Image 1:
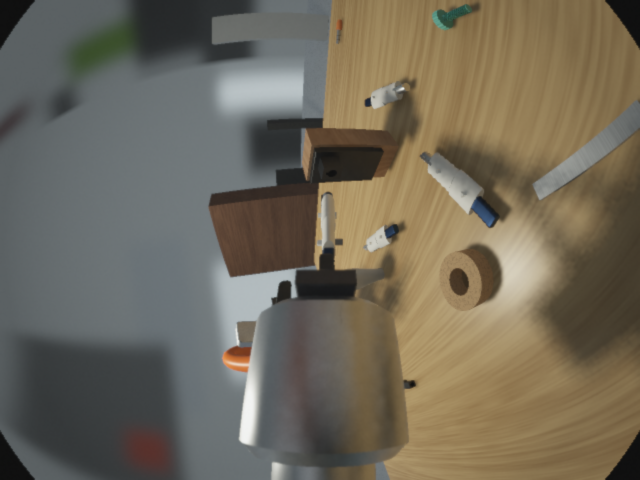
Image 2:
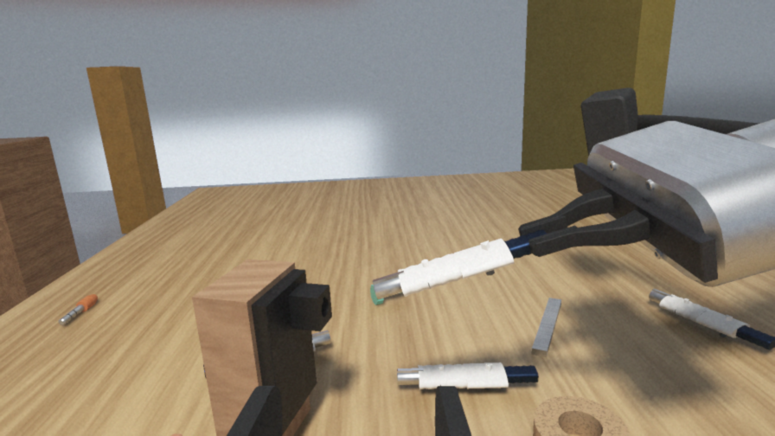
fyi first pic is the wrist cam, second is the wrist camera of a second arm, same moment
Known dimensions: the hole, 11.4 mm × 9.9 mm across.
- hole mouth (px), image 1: (332, 173)
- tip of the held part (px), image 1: (327, 195)
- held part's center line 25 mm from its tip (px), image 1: (328, 212)
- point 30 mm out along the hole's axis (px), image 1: (340, 196)
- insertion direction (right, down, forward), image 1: [-0.22, -0.86, 0.47]
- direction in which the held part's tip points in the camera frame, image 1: [0.02, -0.69, 0.72]
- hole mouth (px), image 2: (325, 307)
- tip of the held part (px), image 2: (375, 290)
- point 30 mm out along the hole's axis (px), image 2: (378, 312)
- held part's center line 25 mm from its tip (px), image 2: (421, 276)
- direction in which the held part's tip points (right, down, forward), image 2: [-0.95, 0.30, 0.07]
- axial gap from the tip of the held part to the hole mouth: 29.0 mm
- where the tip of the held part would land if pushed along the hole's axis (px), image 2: (324, 286)
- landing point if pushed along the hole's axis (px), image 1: (320, 173)
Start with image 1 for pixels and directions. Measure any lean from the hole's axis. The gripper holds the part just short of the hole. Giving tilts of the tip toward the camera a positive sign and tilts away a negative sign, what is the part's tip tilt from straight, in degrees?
-21°
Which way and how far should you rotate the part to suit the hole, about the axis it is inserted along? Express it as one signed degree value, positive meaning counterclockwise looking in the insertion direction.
-7°
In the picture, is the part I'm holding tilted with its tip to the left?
No
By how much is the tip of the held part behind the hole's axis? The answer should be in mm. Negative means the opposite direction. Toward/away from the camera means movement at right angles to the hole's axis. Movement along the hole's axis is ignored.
-5.6
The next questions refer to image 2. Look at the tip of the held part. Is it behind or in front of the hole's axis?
in front
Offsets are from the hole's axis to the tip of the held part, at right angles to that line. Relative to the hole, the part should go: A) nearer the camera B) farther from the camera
B
